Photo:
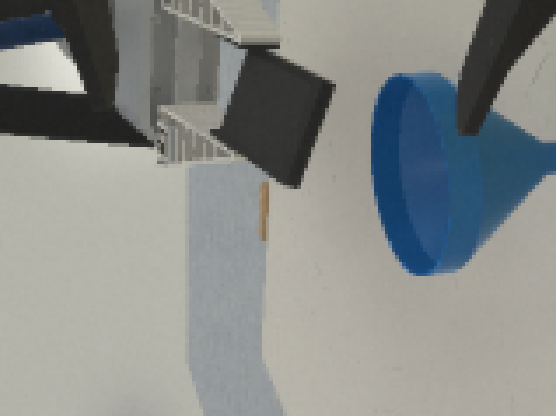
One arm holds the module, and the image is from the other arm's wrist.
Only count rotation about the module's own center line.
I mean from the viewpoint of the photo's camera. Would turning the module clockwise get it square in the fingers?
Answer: No
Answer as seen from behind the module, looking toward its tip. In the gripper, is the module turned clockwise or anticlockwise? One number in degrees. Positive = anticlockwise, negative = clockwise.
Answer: 17
